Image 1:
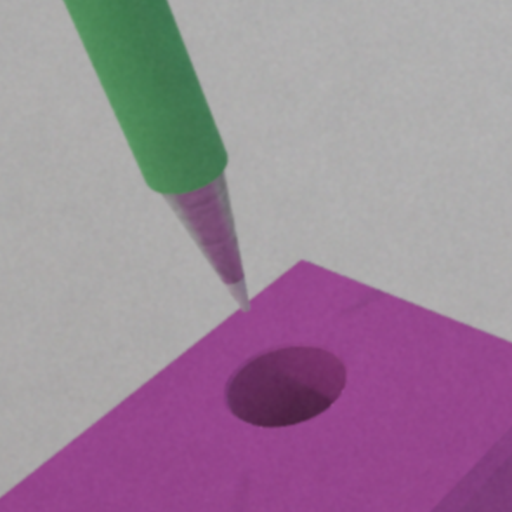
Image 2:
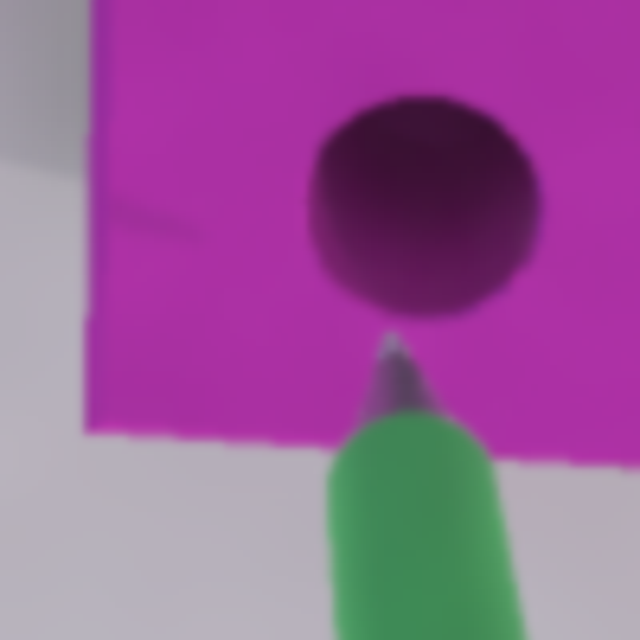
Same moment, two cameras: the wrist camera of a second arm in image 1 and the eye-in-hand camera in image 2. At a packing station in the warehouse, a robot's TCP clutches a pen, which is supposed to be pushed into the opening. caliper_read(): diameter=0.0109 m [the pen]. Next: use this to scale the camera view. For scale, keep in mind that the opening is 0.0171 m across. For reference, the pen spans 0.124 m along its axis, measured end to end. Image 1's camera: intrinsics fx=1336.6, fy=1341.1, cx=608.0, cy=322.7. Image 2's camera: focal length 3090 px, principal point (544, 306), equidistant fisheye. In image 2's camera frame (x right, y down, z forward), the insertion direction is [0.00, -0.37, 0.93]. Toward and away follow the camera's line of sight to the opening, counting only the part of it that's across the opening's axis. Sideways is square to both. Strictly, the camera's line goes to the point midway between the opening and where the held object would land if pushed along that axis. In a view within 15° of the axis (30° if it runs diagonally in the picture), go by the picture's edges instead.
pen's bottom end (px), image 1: (246, 309)
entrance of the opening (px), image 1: (286, 383)
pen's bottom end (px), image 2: (391, 338)
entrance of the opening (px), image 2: (422, 208)
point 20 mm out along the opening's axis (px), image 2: (411, 310)
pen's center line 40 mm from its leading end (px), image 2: (425, 595)
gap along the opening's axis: 10.3 mm
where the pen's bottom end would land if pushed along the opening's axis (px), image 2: (397, 285)
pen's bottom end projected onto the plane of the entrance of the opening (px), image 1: (263, 363)

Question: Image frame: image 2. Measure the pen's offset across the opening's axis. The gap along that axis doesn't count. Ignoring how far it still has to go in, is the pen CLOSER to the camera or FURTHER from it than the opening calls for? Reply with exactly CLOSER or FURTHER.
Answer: FURTHER

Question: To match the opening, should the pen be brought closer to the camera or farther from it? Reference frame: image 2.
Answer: Closer

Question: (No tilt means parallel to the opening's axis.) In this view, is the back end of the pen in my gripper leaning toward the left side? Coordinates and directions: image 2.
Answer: No

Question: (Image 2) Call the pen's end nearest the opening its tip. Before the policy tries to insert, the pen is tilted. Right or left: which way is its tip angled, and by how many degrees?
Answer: Left, 5.4 degrees

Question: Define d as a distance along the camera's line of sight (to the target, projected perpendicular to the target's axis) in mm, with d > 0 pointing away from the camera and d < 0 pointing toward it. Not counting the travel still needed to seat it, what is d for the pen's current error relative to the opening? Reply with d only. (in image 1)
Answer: 5.8
